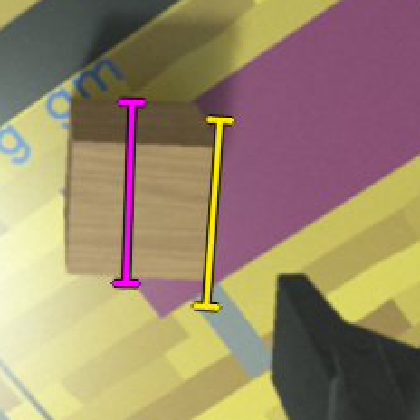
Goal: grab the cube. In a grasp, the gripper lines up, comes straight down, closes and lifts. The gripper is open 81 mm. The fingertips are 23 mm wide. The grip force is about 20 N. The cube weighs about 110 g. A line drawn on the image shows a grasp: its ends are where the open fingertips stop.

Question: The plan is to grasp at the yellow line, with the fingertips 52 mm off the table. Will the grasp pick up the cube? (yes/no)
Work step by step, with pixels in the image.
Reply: Open fingertips: (206, 306) and (220, 120)
Way in: clear.
The fingers overlap it by 4 mm from their tips.
Width at the pads: 56 mm
Once gripped, the pads press on it head-on.
Weight: about 110 g
Center of mass: (134, 183), 24 mm horizontally from the middle of where it's gripped
The pads can hold that.
Answer: yes
